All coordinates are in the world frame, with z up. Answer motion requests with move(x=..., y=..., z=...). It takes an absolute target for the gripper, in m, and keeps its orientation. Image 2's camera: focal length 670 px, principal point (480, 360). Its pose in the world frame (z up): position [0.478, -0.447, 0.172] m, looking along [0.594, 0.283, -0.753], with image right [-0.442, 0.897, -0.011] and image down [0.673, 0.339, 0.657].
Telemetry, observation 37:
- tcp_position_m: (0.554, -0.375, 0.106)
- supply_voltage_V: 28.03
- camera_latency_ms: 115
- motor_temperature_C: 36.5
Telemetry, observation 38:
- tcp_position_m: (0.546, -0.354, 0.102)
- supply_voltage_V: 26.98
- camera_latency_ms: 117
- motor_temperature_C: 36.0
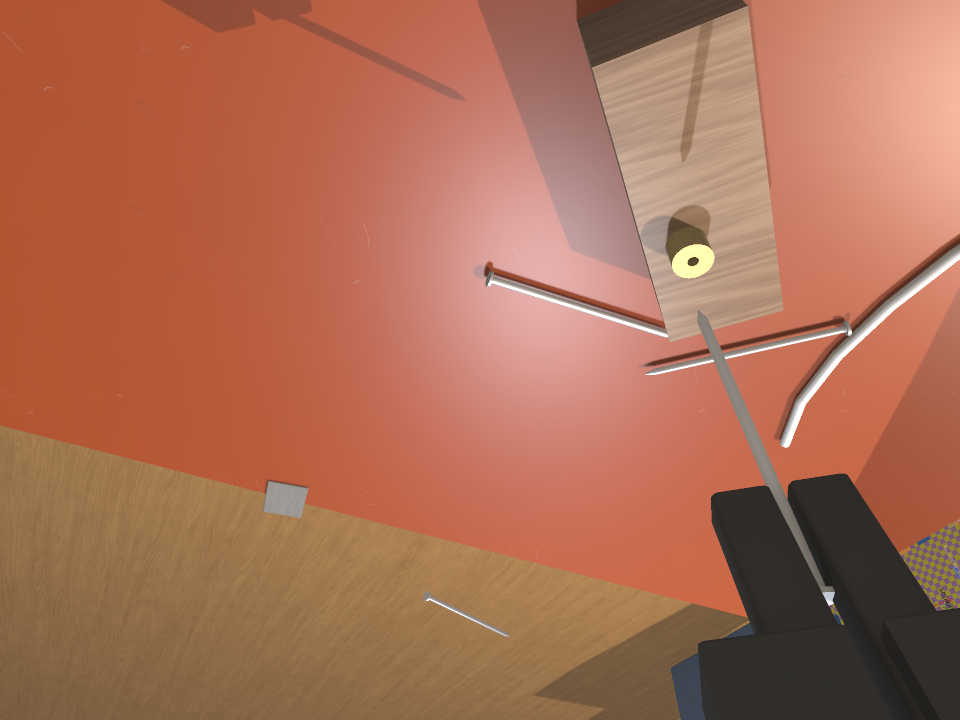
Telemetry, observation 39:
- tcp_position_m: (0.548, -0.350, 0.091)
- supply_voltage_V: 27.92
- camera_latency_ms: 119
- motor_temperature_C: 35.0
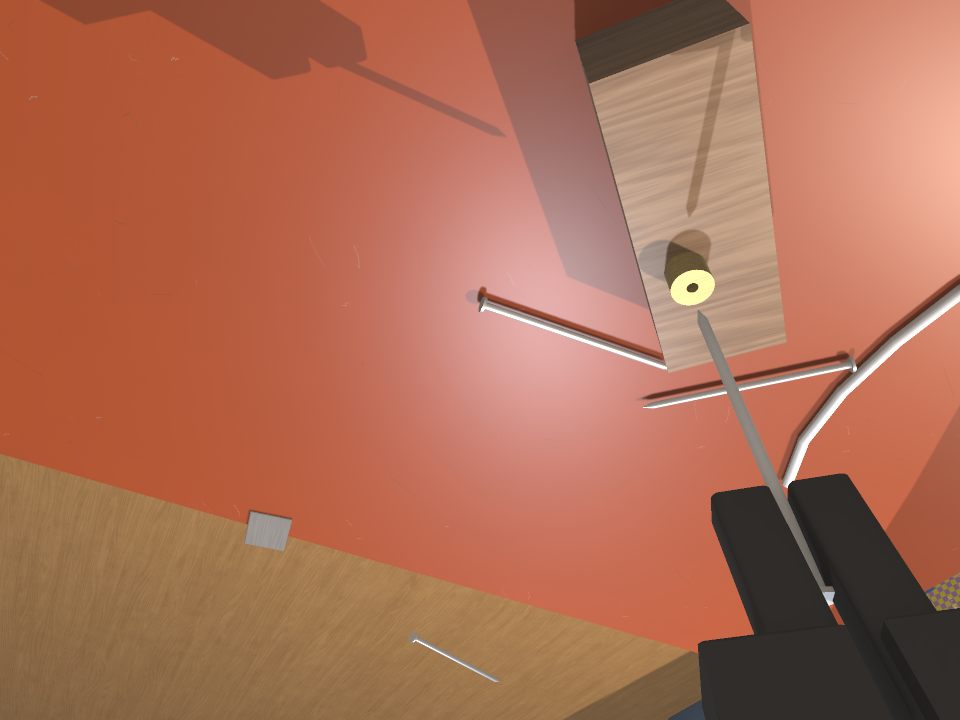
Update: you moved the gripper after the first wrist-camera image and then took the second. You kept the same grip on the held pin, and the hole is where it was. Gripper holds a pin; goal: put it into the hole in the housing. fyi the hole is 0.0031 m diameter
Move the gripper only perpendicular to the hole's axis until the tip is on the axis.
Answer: move(x=0.548, y=-0.349, z=0.091)
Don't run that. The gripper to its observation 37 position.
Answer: move(x=0.554, y=-0.375, z=0.106)
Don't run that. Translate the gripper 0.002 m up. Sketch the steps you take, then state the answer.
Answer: Now at (0.548, -0.350, 0.091)
Move by (0.000, 0.000, 0.002)
x: 0.548 + 0.000 = 0.548
y: -0.350 + 0.000 = -0.350
z: 0.091 + 0.002 = 0.093
=> move(x=0.548, y=-0.350, z=0.093)
